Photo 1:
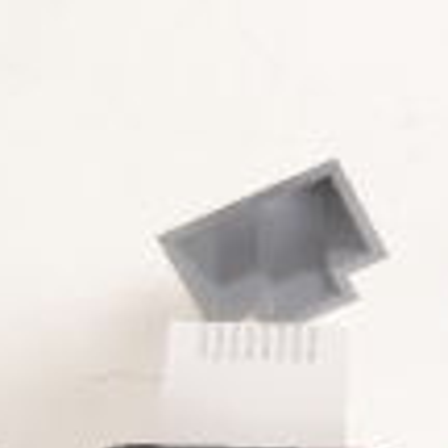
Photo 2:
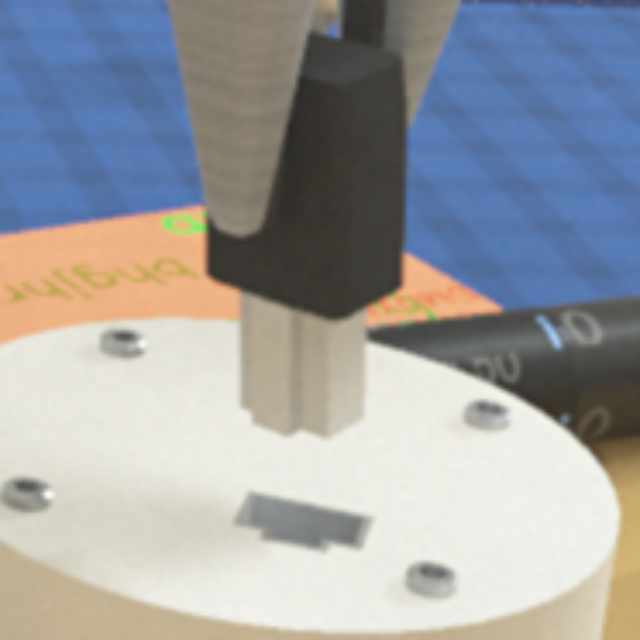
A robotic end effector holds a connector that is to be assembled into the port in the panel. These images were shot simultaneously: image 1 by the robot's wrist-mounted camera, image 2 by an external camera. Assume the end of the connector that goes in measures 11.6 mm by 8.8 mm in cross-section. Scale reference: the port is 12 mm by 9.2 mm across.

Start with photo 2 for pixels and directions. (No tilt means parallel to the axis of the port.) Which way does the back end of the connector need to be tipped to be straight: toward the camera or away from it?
The back end needs to be tipped away from the camera.

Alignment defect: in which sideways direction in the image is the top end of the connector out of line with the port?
Left

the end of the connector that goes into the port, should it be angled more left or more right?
left

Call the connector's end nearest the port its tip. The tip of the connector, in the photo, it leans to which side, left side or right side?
right

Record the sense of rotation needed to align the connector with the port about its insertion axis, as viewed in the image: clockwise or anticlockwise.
anticlockwise

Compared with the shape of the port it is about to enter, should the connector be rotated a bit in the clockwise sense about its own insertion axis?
No

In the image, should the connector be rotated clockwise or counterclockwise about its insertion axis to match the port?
counterclockwise

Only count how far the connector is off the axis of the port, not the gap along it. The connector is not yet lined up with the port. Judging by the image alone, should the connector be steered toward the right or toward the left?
Toward the right

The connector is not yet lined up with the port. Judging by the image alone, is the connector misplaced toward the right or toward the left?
Toward the left
